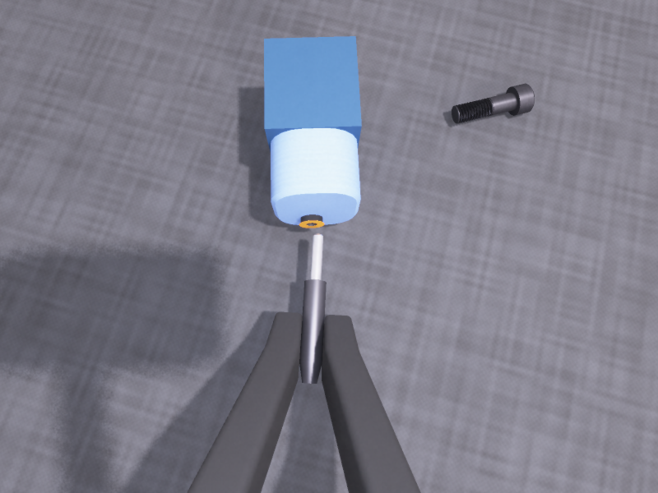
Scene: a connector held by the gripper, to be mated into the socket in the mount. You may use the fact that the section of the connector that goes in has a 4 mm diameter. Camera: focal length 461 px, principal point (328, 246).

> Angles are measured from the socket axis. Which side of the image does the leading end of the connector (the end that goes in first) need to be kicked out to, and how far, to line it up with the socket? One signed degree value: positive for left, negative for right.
5°

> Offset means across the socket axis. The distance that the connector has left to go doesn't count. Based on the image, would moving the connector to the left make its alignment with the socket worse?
No
